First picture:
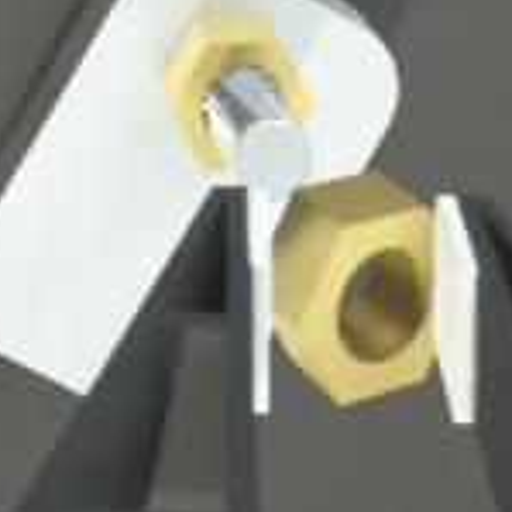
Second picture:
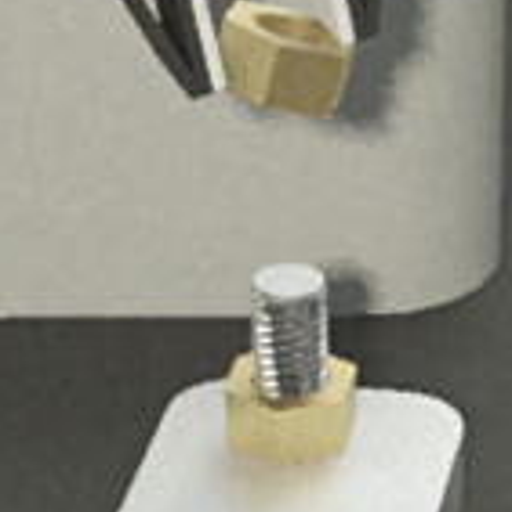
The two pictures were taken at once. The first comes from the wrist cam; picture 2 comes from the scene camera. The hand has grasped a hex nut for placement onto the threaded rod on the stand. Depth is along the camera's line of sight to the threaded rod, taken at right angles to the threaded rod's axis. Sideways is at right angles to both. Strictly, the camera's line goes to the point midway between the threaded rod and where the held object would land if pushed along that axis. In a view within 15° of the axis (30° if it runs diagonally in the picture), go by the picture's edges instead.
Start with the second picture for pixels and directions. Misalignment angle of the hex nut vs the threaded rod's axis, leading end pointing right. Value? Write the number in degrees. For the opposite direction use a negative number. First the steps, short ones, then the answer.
Leading end at [274, 90]
10 mm back along its center line: [291, 29]
If it were straight, that would be at [272, 29]
The difference has a component of 19.1 px right
At about 6.64 px/mm, that's 19.1 / 6.64 = 2.9 mm
Its tail end leans asin(2.9 / 10) = 17° that way, so its leading end points left
Answer: -17
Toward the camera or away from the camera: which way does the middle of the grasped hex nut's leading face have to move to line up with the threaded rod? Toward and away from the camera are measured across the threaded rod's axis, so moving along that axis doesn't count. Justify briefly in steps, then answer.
The second picture: leading end at [274, 90], threaded rod at [288, 279]
The first picture: leading end at [331, 260], threaded rod at [271, 162]
Let g be the gap along the axis, d the offset away from the second picture's camera, and s the offset to the right in the second picture
s ≈ -1.6 mm
In the second picture it looks 28.8 mm out along the axis: 0.89 g + 0.46 d = 28.8
In the first picture it looks 12.2 mm out along the axis: 0.48 g - 0.61 d + 0.63 s = 12.2
Solving: g = 31.0 mm, d = 2.7 mm
Answer: toward
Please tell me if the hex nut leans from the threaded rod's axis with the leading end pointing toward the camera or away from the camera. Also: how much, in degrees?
toward, 7°
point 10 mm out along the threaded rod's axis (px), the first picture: [290, 198]
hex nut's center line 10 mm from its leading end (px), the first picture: [383, 304]
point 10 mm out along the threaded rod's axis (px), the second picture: [287, 222]
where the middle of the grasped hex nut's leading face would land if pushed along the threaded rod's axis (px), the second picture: [278, 271]
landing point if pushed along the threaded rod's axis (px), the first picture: [267, 138]
